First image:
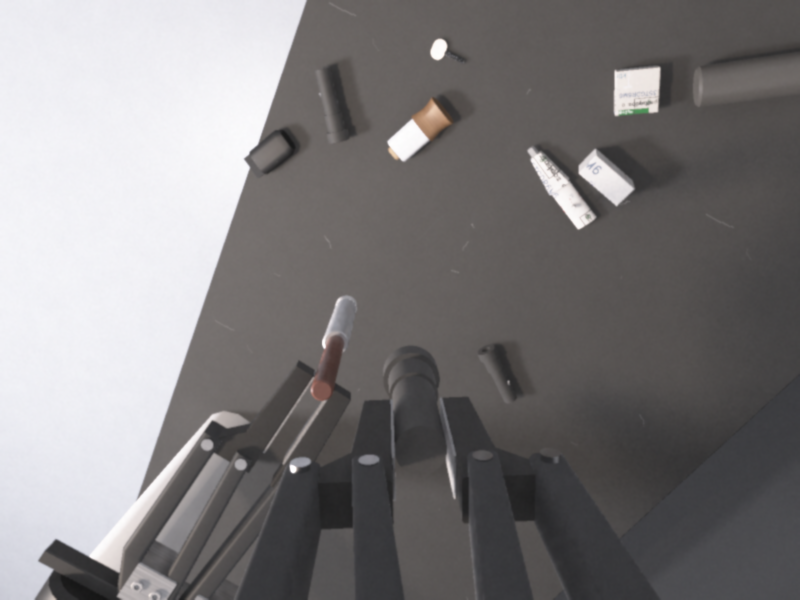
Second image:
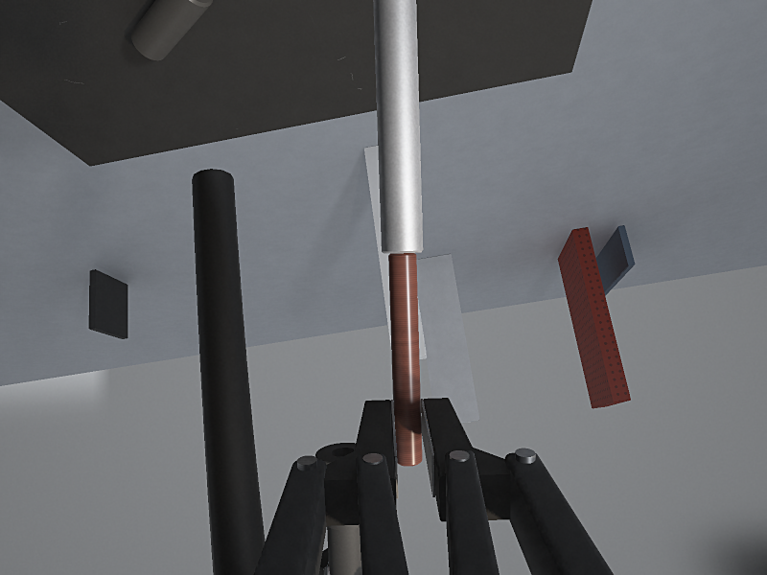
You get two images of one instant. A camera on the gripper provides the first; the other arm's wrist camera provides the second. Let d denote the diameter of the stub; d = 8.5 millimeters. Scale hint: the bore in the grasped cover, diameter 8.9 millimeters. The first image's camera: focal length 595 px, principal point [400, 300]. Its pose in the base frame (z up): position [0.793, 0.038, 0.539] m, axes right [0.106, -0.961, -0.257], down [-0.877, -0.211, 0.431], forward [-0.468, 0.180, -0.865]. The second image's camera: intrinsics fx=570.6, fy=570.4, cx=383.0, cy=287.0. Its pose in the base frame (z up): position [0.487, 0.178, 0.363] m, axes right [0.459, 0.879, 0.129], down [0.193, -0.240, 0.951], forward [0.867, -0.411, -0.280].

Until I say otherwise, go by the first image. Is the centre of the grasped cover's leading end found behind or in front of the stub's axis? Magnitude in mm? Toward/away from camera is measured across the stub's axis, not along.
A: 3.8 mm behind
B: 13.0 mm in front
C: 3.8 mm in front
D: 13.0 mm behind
B
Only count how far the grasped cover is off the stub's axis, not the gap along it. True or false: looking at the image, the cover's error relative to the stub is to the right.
True
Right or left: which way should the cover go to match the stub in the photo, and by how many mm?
Left, 32.1 mm
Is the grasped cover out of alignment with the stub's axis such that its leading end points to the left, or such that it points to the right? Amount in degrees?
left, 0.1°
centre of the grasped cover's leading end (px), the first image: [410, 371]
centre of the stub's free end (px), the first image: [321, 391]
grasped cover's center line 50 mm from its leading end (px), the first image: [418, 428]
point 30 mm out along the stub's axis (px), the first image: [312, 423]
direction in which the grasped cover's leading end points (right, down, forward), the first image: [-0.03, -0.21, 0.98]
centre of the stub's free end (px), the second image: [408, 461]
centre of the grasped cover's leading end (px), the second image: [343, 452]
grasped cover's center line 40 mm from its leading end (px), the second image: [347, 559]
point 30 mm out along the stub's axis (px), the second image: [411, 554]
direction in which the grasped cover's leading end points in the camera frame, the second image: [-0.03, -1.00, -0.08]
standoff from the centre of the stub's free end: 6.1 mm
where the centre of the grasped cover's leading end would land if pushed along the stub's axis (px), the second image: [342, 435]
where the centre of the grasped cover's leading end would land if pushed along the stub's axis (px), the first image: [409, 366]
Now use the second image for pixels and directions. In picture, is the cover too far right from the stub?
No
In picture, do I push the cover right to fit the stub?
Yes
